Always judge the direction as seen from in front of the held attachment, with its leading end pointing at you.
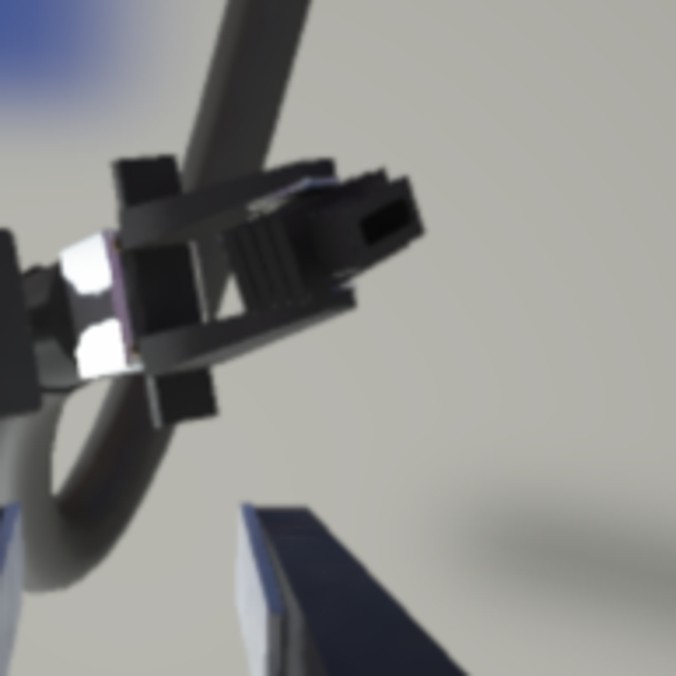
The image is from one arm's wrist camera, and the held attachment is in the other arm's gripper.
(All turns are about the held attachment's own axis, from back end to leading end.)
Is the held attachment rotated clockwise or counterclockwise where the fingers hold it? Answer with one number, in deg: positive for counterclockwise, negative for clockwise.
+14.5
